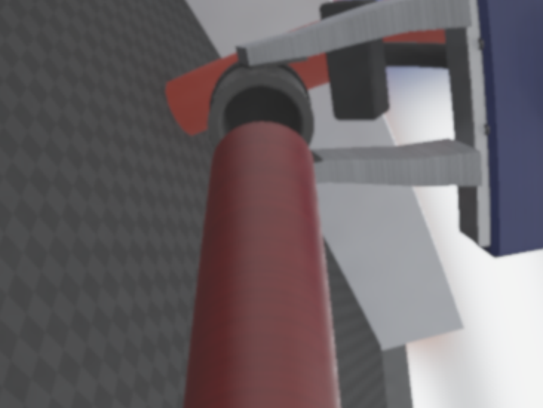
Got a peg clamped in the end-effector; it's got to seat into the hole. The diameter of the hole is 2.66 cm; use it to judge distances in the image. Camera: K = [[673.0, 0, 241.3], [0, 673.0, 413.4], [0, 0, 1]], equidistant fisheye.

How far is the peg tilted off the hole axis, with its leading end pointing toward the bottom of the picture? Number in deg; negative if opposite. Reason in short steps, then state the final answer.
Leading end at (262, 167)
50 mm back along its center line: (262, 290)
If it were straight, that would be at (265, 234)
The difference has a component of 60.1 px toward the bottom of the picture
At about 4.74 px/mm, that's 60.1 / 4.74 = 12.7 mm
Its tail end leans asin(12.7 / 50) = 15° that way, so its leading end points toward the top of the picture
Answer: -15
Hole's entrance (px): (261, 125)
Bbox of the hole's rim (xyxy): [221, 86, 300, 162]
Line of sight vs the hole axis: 11 degrees
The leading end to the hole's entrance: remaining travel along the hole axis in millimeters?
Can't tell exactly from nearly end-on: about 51 to 75 mm. A look from the side would settle it.
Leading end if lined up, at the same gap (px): (262, 166)
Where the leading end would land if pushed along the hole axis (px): (260, 125)
